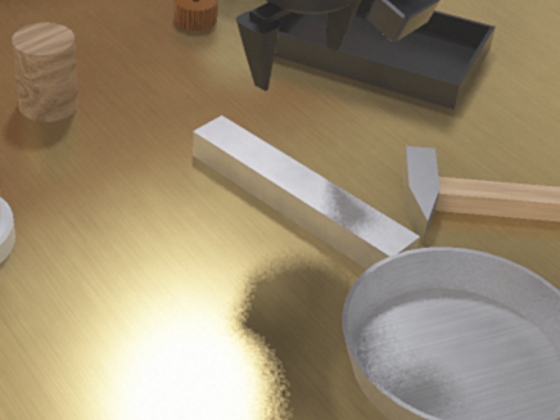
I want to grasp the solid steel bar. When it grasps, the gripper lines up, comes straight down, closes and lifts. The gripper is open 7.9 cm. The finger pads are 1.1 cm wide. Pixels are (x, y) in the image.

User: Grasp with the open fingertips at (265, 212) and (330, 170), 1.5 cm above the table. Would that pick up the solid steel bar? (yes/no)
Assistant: yes
